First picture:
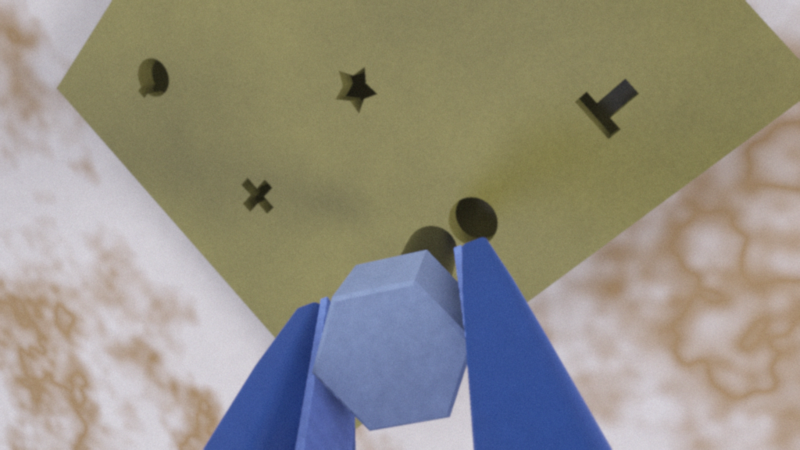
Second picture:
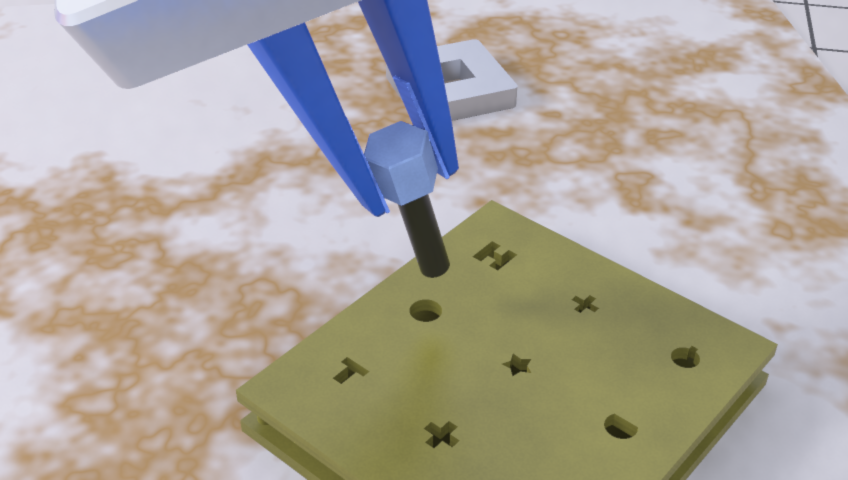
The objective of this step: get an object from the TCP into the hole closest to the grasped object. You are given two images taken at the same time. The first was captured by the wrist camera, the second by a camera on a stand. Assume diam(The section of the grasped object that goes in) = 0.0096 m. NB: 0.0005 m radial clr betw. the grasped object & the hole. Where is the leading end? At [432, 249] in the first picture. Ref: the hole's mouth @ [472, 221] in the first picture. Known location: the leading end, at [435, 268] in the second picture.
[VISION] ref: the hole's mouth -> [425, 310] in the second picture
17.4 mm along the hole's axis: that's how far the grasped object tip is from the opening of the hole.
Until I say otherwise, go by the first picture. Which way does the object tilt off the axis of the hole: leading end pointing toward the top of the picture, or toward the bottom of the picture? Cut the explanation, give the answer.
Down
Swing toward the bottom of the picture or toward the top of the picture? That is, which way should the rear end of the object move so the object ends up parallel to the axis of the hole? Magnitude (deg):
6 degrees down
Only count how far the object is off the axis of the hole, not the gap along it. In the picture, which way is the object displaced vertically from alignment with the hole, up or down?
Down
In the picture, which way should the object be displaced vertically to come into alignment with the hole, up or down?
Up
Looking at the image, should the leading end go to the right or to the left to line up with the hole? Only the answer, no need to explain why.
Right
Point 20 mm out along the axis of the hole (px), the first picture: [443, 253]
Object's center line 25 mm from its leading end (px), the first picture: [417, 287]
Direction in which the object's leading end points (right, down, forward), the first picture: [0.13, -0.20, 0.97]
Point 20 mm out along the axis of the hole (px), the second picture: [426, 263]
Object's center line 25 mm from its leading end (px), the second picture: [417, 213]
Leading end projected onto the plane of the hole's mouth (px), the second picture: [434, 308]
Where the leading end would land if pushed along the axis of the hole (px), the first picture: [459, 222]
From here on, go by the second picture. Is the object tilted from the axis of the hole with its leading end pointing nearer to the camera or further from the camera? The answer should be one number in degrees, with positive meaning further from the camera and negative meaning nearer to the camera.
+8
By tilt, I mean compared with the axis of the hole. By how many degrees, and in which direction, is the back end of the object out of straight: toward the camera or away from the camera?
8°, toward the camera
